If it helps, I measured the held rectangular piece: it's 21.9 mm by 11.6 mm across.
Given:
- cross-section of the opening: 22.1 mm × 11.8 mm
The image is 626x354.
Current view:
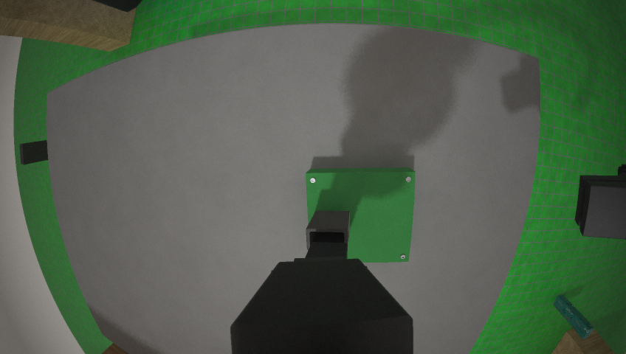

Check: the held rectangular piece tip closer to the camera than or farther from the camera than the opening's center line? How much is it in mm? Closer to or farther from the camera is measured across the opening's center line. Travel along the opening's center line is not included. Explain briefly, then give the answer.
Leading end at (329, 250), opening at (326, 240)
Gap along the axis ≈ 8.8 mm
Pushed straight in, it lands at (330, 244)
Its miss has a component of 3.0 px farther from the camera
Scale that way ≈ 1.38 px/mm
Offset = 3.0 / 1.38 = 2.2 mm
Final answer: farther, 2.2 mm

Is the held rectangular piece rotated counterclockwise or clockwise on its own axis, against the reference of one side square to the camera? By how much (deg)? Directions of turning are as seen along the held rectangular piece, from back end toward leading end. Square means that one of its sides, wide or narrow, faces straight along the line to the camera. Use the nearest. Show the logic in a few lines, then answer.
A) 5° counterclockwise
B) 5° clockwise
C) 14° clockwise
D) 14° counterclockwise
Across its leading end, its midline runs from (311, 250) to (347, 251)
Square to the camera, that would run from (311, 246) to (346, 255)
So it's rolled about 14° counterclockwise
Final answer: D
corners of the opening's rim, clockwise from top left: (309, 231), (344, 232), (344, 248), (310, 247)
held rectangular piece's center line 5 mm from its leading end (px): (328, 254)
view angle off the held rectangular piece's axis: 29°
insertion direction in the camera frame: [0.16, -0.19, 0.97]
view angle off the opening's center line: 27°
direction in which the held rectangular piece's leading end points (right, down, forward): [0.17, -0.19, 0.97]
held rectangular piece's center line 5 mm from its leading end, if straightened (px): (328, 254)
